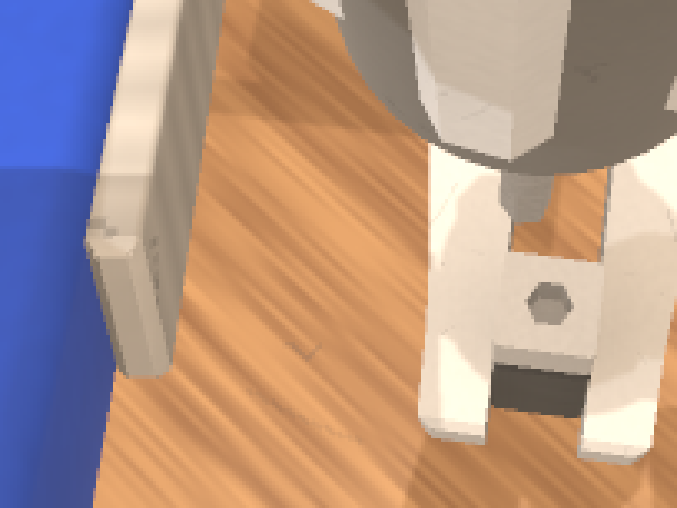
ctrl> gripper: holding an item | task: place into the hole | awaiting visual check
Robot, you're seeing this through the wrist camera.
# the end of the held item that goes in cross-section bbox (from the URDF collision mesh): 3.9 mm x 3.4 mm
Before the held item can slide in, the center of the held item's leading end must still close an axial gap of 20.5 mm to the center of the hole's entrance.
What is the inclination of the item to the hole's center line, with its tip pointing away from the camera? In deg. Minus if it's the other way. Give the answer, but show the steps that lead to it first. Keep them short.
If it were straight, the item would be seen about 20° from end-on
It's seen about 12° from end-on
Its rear end leans 20 - 12 = 8° toward the camera, so its tip points away from the camera
Answer: +8

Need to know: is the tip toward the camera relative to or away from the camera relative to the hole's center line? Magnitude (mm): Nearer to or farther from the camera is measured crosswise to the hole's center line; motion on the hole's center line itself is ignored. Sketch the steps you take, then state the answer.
Tip at (525, 201), hole at (549, 303)
Gap along the axis ≈ 20.5 mm
Pushed straight in, it lands at (519, 283)
Its miss has a component of 17.0 px away from the camera
Scale that way ≈ 11.42 px/mm
Offset = 17.0 / 11.42 = 1.5 mm
Answer: away, 1.5 mm

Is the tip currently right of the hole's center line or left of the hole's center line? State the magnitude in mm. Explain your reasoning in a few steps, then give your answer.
Tip at (525, 201), hole at (549, 303)
Gap along the axis ≈ 20.5 mm
Pushed straight in, it lands at (519, 283)
Its miss has a component of 32.4 px left
Scale that way ≈ 11.56 px/mm
Offset = 32.4 / 11.56 = 2.8 mm
Answer: left, 2.8 mm

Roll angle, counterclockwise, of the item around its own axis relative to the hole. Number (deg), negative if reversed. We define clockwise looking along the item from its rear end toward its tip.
+14
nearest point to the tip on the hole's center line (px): (560, 224)
